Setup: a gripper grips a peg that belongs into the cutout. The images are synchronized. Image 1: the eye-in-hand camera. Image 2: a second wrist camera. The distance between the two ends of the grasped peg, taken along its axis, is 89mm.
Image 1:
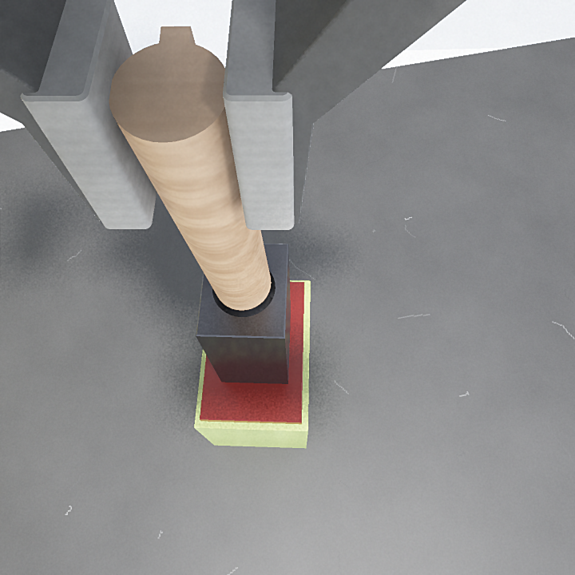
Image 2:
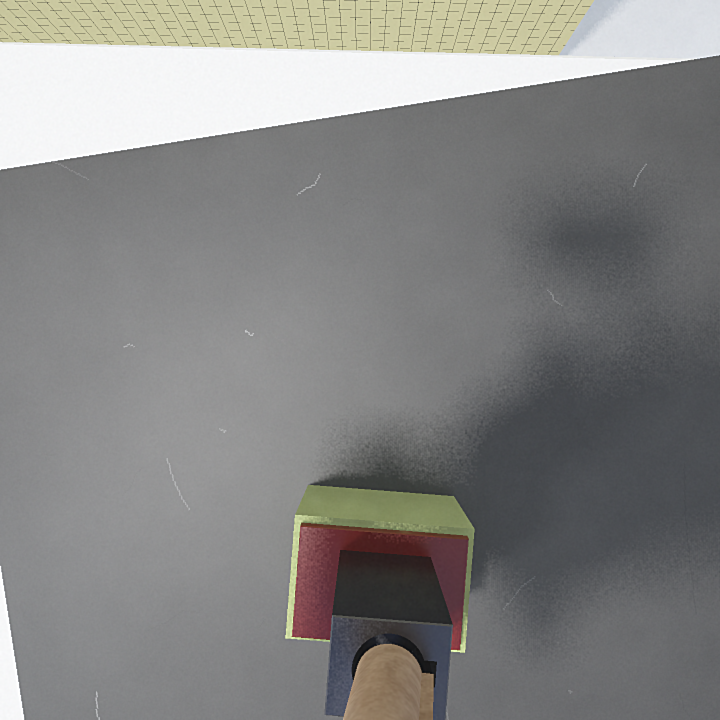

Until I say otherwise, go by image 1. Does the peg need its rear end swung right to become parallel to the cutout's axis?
yes
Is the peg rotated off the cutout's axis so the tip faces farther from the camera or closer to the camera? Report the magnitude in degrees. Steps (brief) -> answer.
If it were straight, the peg would be seen about 26° from end-on
It's seen about 20° from end-on
Its rear end leans 26 - 20 = 6° closer to the camera, so its tip points farther from the camera
Answer: farther, 6°
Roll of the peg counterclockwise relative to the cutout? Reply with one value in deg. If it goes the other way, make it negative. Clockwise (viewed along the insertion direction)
1
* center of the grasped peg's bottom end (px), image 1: (242, 282)
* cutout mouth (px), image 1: (243, 287)
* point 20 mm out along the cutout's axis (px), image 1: (236, 258)
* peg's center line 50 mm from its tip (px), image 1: (215, 210)
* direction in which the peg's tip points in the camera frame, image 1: [0.04, 0.31, 0.95]
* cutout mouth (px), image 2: (388, 670)
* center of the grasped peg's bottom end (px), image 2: (389, 677)
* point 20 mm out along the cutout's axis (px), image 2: (391, 712)
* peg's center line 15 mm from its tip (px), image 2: (384, 707)
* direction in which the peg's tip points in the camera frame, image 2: [0.12, 0.02, 0.99]
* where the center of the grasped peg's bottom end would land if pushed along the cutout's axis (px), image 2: (388, 670)
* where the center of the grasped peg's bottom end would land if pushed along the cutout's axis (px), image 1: (243, 287)
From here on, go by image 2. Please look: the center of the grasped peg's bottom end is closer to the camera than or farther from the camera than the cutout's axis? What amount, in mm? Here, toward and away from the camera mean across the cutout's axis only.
0.0 mm
